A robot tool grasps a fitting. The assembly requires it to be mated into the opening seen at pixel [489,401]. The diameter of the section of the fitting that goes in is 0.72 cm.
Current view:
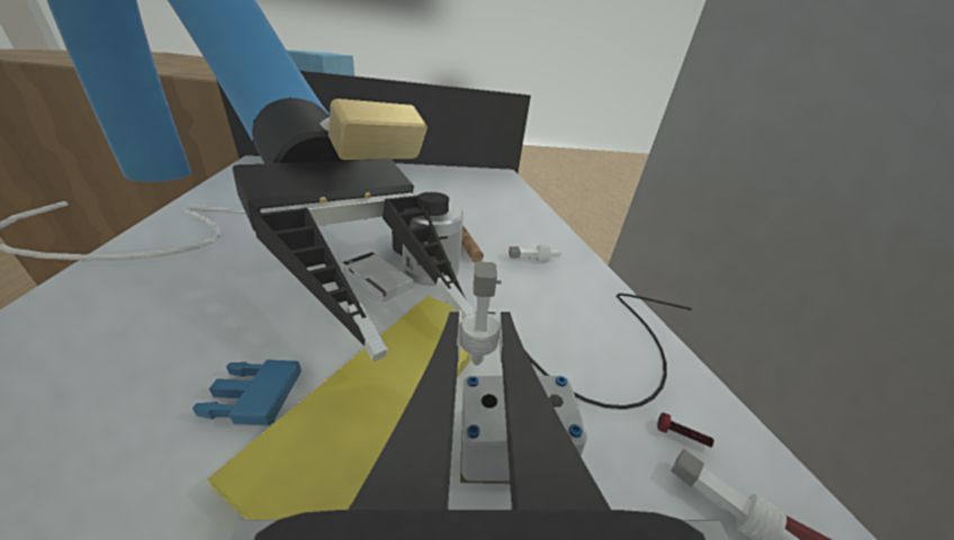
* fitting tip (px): [476, 363]
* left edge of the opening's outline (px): [481, 400]
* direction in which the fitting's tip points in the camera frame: [-0.07, 0.84, 0.54]
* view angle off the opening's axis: 36 deg
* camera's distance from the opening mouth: 17.6 cm
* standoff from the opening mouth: 10.3 mm
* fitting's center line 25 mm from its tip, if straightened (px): [477, 327]
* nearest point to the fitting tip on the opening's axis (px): [490, 387]
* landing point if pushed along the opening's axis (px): [476, 376]
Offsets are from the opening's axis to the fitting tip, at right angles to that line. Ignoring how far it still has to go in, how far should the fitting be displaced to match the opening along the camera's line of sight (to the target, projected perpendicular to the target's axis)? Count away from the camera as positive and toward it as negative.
-14.9 mm
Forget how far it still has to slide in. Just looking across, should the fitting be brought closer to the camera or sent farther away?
closer
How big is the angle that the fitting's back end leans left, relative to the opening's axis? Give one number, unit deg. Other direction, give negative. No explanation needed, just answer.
-3
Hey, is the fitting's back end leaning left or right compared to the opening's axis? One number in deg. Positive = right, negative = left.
3
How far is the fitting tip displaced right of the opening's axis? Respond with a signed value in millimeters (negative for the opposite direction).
-7.4
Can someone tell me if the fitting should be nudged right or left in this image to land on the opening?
It should be nudged right.
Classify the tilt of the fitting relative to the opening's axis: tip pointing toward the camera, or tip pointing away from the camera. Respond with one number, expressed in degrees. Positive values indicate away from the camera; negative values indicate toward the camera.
0
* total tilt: 3 deg
